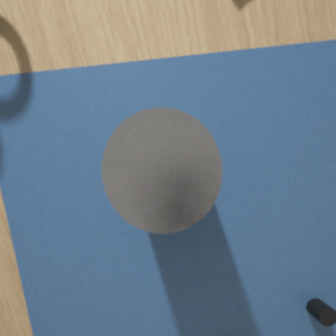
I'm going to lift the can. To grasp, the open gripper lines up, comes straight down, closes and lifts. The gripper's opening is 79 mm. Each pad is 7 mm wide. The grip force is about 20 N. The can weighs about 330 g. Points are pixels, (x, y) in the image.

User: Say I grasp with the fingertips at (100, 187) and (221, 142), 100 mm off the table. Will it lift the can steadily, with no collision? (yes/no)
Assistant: yes
